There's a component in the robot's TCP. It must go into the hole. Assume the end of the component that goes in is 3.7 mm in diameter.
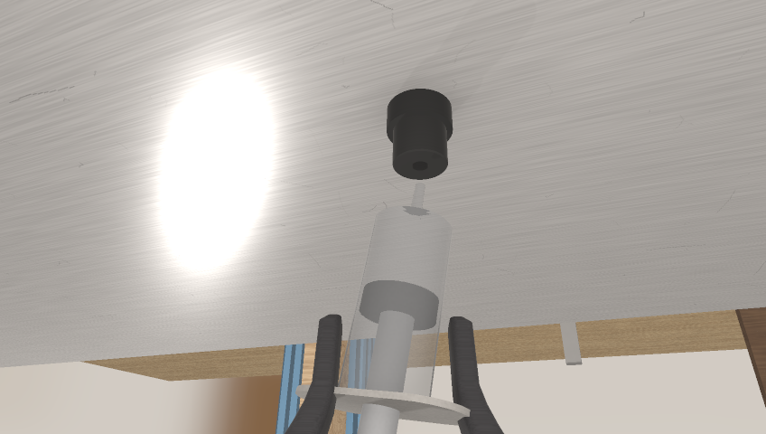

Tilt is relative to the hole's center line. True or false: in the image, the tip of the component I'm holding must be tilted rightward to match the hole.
False
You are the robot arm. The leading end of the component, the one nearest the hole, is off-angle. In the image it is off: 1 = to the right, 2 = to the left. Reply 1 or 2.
1
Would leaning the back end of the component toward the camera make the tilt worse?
Yes
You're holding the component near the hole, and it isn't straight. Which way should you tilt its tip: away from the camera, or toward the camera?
toward
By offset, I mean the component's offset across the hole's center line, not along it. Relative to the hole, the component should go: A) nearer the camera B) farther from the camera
A
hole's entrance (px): x=420, y=166
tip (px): x=420, y=185
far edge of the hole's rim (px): x=420, y=170
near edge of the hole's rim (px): x=420, y=161
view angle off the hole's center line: 57.0°
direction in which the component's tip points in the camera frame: [0.18, -0.86, 0.48]
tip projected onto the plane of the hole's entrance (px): x=420, y=171
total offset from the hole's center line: 3.2 mm
